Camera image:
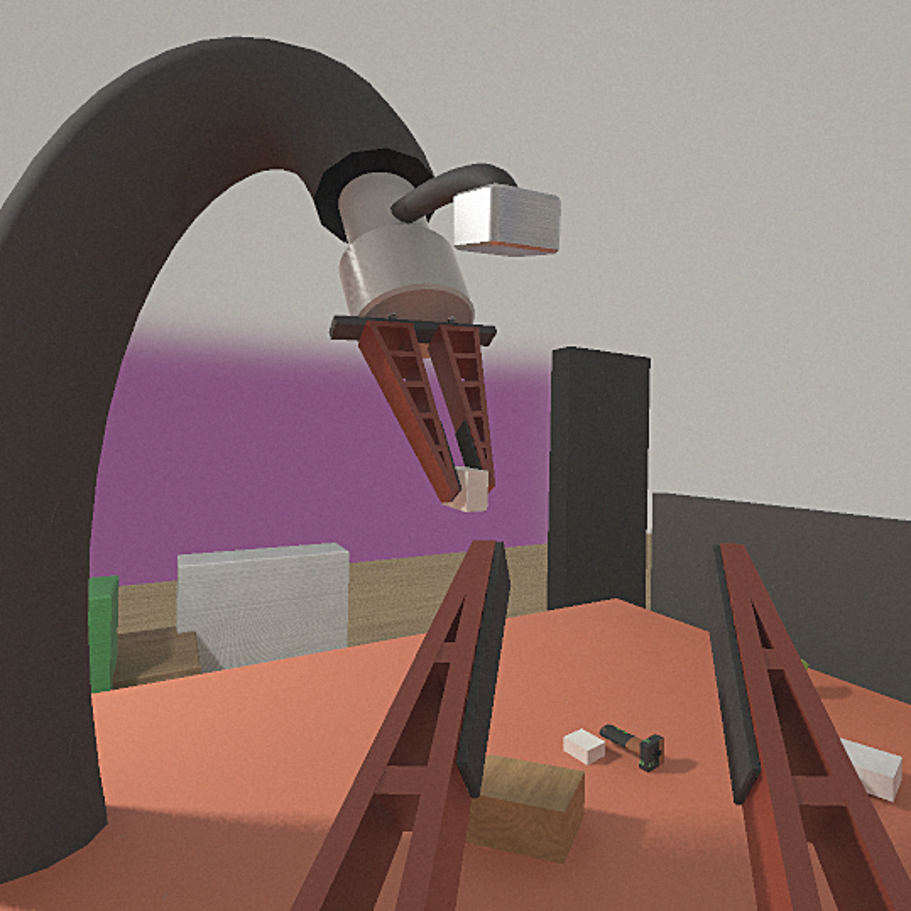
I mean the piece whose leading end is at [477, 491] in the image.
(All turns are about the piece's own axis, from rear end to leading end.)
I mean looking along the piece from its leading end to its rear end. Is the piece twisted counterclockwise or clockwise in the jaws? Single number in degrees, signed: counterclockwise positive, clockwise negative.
-5
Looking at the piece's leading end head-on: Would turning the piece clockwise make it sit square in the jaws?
no
